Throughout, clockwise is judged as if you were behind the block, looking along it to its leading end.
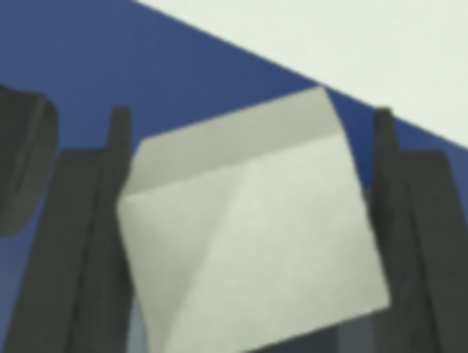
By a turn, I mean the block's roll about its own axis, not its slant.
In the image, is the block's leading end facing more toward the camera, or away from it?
away

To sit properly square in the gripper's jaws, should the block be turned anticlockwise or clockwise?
clockwise
